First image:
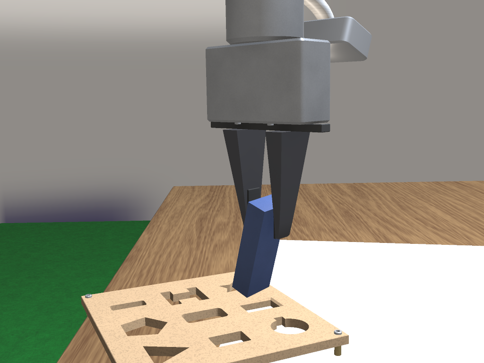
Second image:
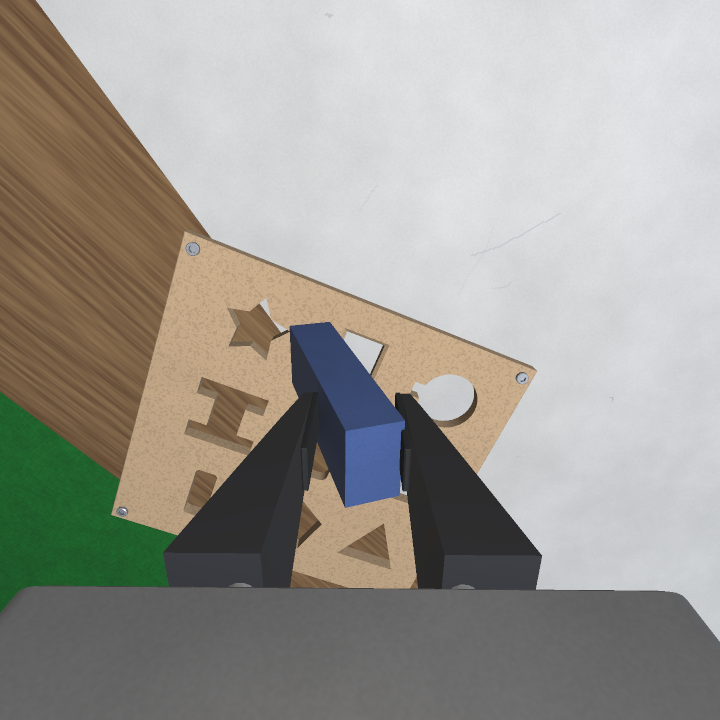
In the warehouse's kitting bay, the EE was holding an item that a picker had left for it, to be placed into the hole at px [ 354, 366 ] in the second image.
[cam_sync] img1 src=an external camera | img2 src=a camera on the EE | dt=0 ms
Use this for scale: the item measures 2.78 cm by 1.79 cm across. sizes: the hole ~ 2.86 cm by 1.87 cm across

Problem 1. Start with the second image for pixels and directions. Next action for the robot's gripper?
Tilt the item's rear end 19.3° left, pivoting on its tip. Turn it 21.6° clockwise, as seen from its rear end. Shift the item 2.1 cm right and 0.6 cm farther from the camera. Then guide it straight in.
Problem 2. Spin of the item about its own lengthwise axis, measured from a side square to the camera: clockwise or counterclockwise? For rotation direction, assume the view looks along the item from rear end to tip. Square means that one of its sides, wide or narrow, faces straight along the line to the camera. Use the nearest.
clockwise
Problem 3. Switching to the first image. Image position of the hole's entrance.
(260, 304)
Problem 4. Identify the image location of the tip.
(250, 286)
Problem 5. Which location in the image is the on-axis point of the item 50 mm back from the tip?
(261, 237)
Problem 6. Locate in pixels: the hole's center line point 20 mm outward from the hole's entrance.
(260, 281)
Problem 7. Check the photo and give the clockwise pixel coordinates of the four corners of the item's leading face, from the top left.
(232, 286), (254, 276), (269, 286), (246, 297)
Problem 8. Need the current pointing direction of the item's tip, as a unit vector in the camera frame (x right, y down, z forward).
[-0.16, 0.89, 0.42]
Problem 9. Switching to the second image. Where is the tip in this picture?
(310, 352)
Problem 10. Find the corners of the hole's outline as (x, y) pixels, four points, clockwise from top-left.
(347, 332), (384, 346), (361, 398), (325, 385)
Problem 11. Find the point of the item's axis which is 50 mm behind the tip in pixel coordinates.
(343, 410)
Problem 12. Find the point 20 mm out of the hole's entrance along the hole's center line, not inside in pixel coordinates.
(353, 383)
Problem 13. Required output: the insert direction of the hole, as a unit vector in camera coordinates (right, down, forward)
[0.00, -0.36, 0.93]
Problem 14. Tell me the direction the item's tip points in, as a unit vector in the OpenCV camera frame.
[-0.32, -0.42, 0.85]
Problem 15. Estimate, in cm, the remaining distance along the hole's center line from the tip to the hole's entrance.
0.8 cm
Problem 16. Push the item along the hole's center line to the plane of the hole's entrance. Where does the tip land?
(312, 346)
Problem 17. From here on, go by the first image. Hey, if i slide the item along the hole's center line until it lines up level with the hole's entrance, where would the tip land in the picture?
(250, 296)
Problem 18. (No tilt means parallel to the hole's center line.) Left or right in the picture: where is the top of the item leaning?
Right
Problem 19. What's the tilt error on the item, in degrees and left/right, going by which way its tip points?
10.5° left
